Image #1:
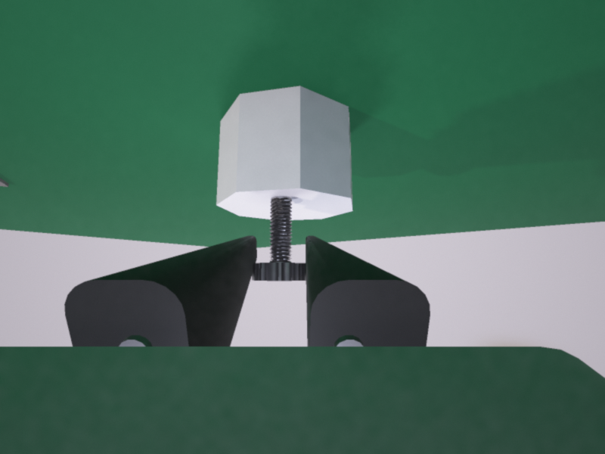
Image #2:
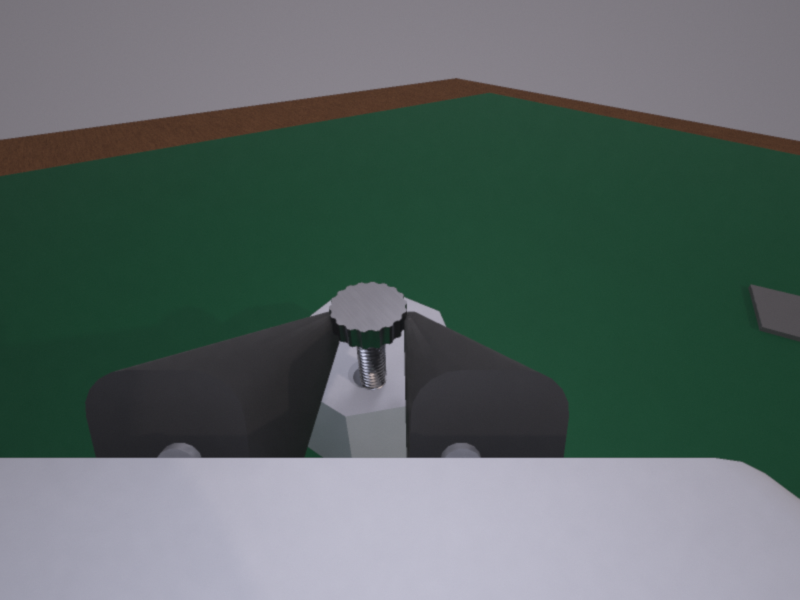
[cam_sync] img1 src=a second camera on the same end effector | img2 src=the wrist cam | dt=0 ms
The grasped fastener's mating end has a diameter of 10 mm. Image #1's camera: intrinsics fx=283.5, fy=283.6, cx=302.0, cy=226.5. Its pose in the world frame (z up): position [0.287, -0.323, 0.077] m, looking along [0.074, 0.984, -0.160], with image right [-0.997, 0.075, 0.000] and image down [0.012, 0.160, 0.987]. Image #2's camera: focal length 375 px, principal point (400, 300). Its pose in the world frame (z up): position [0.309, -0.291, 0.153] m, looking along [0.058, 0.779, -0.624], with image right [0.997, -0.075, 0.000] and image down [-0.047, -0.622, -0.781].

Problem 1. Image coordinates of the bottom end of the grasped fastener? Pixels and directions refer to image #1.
(281, 198)
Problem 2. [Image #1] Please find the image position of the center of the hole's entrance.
(287, 200)
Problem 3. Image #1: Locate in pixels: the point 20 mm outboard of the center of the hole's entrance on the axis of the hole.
(287, 243)
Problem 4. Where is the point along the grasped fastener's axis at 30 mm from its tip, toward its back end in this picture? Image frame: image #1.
(280, 266)
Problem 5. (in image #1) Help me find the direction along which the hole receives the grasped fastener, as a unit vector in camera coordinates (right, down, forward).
[0.00, -0.99, 0.16]
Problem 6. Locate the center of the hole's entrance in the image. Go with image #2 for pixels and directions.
(366, 373)
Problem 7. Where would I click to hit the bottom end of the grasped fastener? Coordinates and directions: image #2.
(373, 380)
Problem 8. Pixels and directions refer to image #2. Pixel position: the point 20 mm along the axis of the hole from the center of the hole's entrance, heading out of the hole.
(363, 334)
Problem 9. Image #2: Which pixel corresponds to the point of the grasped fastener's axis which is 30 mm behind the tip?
(369, 318)
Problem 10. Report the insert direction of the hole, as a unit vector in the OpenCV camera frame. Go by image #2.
[0.00, 0.78, 0.62]
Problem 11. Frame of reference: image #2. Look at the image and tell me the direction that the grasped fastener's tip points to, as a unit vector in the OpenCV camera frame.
[0.00, 0.78, 0.62]
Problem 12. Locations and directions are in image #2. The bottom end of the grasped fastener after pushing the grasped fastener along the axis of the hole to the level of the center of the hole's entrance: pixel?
(373, 380)
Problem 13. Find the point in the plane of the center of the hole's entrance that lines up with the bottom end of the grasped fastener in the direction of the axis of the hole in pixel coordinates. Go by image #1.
(281, 198)
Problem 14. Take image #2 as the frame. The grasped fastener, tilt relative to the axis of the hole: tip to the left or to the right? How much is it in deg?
0.0 degrees
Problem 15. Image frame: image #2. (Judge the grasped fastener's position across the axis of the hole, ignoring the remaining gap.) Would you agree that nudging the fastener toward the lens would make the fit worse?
Yes
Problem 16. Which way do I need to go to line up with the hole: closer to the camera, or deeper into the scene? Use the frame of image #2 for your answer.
Deeper into the scene.
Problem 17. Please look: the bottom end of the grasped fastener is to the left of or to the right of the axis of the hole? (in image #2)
Right
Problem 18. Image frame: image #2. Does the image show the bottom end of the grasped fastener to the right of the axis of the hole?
Yes
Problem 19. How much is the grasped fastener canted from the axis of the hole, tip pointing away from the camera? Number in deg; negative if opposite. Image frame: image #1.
0.0
